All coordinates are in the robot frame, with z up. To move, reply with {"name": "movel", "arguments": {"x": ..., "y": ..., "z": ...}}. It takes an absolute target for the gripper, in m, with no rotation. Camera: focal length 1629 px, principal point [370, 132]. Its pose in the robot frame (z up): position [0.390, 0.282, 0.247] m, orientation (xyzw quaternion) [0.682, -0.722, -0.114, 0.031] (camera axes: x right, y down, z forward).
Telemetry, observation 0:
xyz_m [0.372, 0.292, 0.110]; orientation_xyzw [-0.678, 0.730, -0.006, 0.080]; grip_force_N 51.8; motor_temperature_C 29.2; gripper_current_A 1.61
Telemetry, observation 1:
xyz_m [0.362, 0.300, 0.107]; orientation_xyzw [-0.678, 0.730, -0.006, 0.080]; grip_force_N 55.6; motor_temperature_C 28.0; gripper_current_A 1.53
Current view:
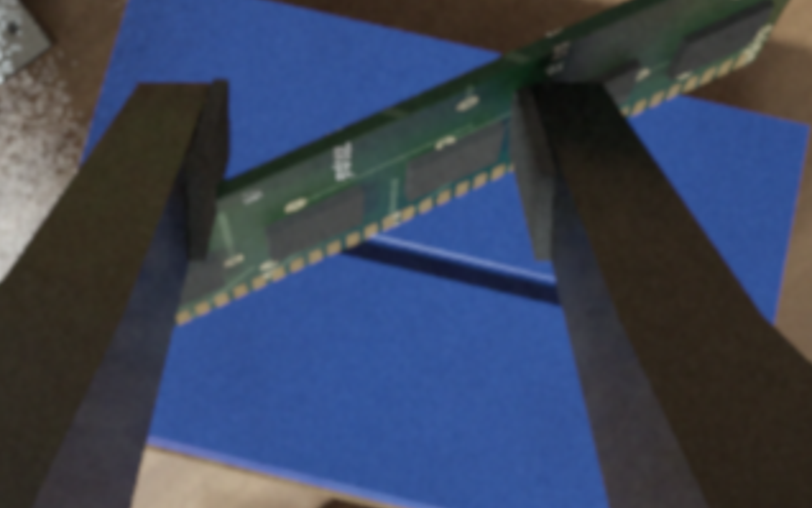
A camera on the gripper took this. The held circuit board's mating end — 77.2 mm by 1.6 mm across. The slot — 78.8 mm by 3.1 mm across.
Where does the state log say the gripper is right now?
[0.362, 0.300, 0.107]
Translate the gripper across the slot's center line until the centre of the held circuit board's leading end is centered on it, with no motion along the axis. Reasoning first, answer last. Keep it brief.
Now at [0.362, 0.300, 0.107]
Move by [0.004, -0.005, -0.003]
x: 0.362 + 0.004 = 0.366
y: 0.300 - 0.005 = 0.295
z: 0.107 - 0.003 = 0.104
Final answer: {"name": "movel", "arguments": {"x": 0.366, "y": 0.295, "z": 0.104}}
